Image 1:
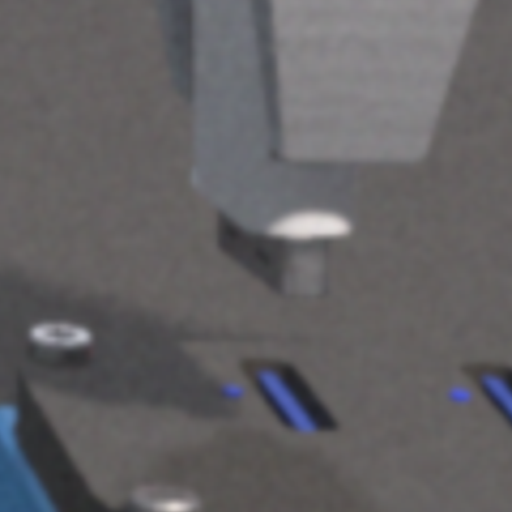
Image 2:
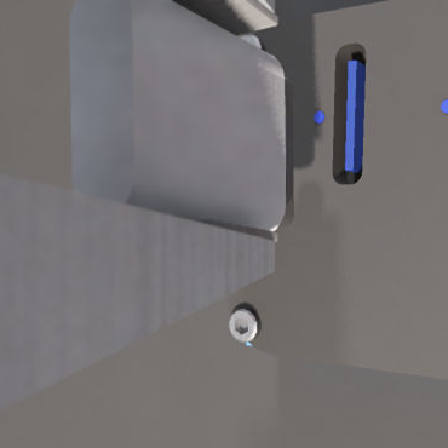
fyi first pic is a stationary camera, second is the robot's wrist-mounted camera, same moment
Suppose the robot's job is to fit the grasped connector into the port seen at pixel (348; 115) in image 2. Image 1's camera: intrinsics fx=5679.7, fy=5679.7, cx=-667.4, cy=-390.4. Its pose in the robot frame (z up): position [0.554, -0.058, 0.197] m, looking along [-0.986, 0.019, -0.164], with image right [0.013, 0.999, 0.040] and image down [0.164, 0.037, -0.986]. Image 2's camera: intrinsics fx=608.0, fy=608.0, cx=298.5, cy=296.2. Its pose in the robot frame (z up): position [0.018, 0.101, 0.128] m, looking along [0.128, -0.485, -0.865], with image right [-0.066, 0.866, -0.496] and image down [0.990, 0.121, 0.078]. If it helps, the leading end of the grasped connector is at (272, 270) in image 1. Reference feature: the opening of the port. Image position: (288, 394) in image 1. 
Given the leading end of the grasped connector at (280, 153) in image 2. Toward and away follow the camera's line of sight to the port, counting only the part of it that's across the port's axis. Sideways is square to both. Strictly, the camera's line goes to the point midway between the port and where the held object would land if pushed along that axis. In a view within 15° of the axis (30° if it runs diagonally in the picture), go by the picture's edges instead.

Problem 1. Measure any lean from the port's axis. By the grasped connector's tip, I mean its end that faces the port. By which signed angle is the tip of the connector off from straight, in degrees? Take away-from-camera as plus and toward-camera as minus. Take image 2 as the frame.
-3°
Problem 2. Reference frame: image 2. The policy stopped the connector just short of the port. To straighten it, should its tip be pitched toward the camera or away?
Its tip should be pitched away from the camera.
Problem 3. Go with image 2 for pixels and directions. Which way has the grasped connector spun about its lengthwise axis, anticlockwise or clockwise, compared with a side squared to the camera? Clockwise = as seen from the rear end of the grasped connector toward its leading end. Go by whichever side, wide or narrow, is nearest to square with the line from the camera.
Anticlockwise
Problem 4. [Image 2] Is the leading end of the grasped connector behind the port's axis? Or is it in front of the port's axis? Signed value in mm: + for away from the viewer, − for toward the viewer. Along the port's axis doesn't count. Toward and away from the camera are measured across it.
2
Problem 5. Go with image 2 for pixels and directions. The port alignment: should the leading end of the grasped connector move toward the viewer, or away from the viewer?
Toward
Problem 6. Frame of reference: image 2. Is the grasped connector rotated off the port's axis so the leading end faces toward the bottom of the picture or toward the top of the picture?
Down
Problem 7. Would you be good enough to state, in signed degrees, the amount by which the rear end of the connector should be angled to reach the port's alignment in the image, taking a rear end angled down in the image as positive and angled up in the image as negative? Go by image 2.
+2°
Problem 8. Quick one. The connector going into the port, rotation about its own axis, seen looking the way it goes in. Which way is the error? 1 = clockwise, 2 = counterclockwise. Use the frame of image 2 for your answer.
2
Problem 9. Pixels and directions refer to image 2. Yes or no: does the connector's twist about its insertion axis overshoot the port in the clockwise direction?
No
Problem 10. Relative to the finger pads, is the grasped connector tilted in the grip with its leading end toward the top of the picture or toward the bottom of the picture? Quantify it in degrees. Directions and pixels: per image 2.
1° up
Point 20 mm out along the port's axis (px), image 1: (301, 203)
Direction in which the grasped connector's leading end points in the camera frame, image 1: [0.01, 0.99, 0.12]
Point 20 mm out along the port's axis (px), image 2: (291, 90)
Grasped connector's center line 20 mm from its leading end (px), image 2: (195, 127)
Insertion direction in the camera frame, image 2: [0.50, -0.08, 0.87]
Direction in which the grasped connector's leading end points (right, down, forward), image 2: [0.53, -0.02, 0.85]
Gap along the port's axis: 15 mm
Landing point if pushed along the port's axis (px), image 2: (324, 164)
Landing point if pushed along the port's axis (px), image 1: (261, 418)
